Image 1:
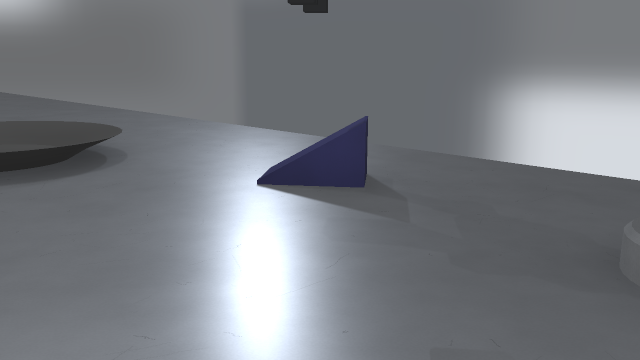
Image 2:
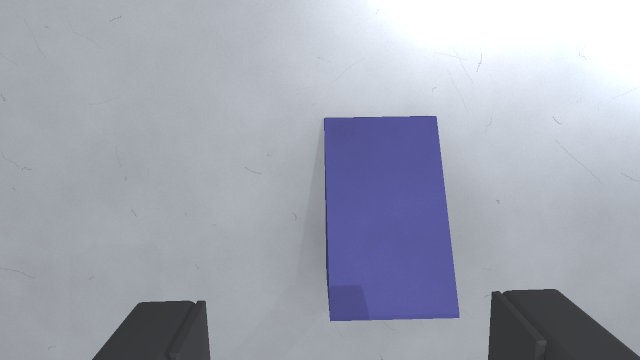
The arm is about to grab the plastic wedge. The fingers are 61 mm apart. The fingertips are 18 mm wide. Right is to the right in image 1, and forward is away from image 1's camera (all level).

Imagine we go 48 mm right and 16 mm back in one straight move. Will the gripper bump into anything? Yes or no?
No
